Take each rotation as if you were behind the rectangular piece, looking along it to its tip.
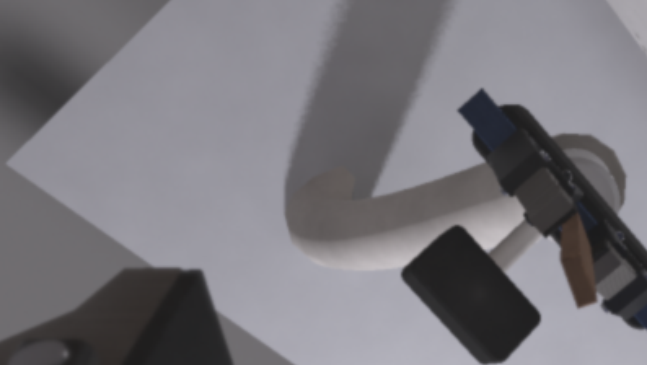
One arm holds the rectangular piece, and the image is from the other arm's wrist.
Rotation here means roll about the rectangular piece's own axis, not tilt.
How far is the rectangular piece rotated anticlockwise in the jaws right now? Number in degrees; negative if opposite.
21
